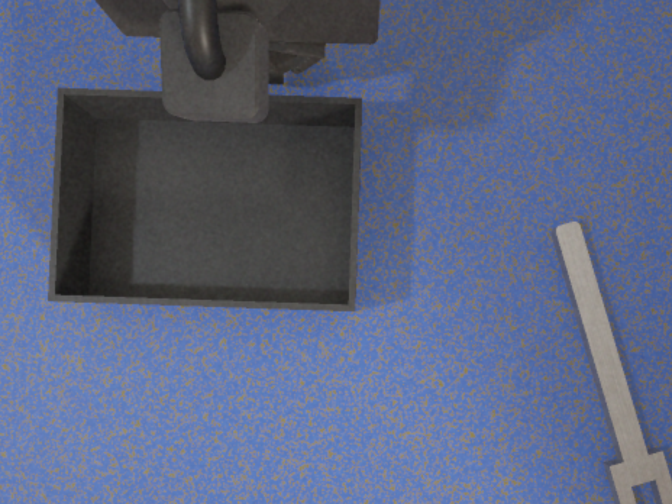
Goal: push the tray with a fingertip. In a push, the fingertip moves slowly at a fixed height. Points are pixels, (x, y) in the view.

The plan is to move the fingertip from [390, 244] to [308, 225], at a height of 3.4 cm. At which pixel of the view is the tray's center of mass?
[218, 208]

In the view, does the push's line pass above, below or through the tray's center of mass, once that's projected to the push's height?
Through it

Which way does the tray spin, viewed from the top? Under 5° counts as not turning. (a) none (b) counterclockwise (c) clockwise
a
